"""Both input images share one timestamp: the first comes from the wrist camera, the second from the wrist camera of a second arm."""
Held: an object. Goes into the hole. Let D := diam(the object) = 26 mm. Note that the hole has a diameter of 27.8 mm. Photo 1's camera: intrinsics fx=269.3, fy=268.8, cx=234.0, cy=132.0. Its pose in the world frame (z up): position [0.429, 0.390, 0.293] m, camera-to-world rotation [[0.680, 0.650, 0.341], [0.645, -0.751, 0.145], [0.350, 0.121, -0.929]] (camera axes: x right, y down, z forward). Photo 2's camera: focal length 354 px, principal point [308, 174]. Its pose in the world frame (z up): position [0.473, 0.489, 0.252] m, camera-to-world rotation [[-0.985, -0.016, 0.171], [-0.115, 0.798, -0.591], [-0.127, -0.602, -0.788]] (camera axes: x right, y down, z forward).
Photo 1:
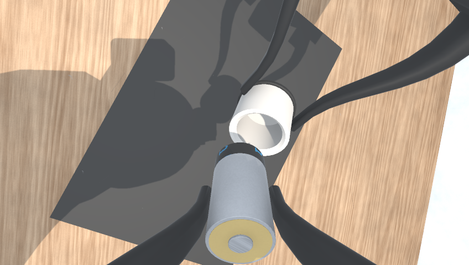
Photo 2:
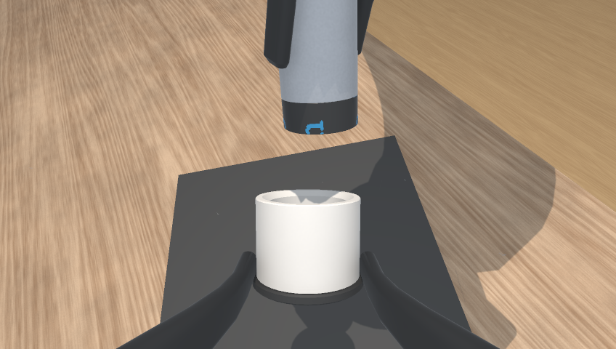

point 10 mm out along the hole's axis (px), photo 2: [307, 167]
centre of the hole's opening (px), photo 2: [307, 196]
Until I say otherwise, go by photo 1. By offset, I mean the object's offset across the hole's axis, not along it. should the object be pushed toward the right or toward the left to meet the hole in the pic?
toward the right
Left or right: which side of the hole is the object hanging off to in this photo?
left
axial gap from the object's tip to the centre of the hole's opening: 24.9 mm
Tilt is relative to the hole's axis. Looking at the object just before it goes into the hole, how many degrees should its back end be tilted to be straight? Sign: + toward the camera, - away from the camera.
-14°
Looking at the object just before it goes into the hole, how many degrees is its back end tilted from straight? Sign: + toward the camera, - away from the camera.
+14°
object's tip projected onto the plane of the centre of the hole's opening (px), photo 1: [249, 132]
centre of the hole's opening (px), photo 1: [258, 134]
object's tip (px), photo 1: [239, 162]
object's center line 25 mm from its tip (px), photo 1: [240, 195]
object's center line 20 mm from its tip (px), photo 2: [317, 65]
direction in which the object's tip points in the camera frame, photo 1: [0.01, -0.48, 0.88]
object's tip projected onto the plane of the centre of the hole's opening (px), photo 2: [320, 194]
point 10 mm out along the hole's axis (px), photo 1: [255, 145]
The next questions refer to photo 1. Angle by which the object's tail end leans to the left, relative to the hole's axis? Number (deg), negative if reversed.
-11
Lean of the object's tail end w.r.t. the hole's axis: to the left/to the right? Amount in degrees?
11° right
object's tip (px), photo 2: [320, 124]
